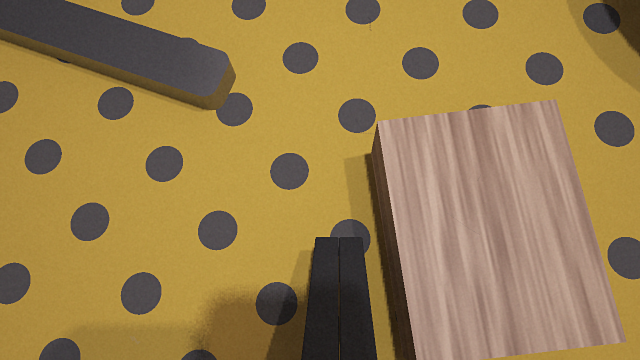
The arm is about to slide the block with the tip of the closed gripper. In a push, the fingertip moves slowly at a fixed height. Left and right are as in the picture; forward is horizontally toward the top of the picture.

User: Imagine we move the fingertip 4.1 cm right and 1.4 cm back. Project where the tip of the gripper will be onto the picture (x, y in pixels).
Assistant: (464, 293)

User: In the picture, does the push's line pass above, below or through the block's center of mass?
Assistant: Below it

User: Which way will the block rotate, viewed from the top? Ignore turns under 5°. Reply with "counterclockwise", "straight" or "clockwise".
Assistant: counterclockwise
